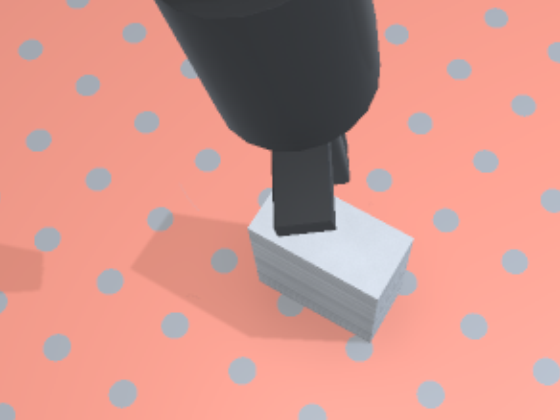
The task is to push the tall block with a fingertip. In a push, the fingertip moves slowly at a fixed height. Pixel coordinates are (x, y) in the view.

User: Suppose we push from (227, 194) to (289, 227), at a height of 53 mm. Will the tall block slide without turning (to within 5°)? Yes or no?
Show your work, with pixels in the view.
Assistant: In the view, it goes mostly right.
The center of mass is at (330, 261). Projected to the push's height, it's at (330, 249).
The push's line passes through the center of mass.
Pushing right, through the center of mass, slides it with almost no turn.
Answer: Yes
